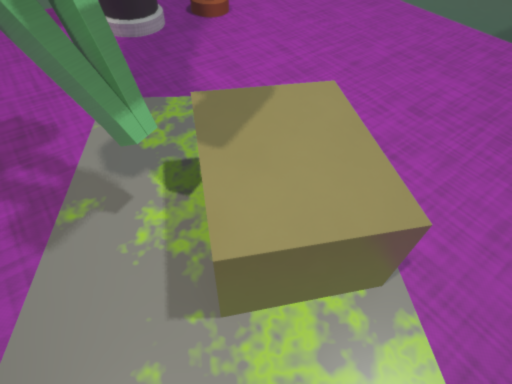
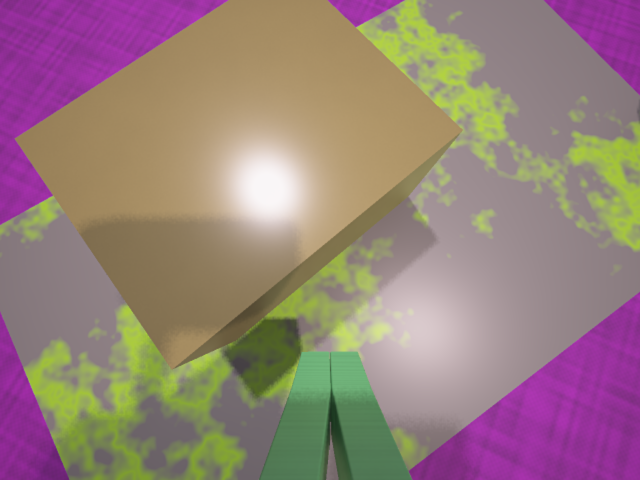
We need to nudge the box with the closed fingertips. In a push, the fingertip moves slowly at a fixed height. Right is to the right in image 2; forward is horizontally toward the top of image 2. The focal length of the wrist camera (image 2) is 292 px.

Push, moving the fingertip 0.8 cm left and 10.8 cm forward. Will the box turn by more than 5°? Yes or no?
Yes
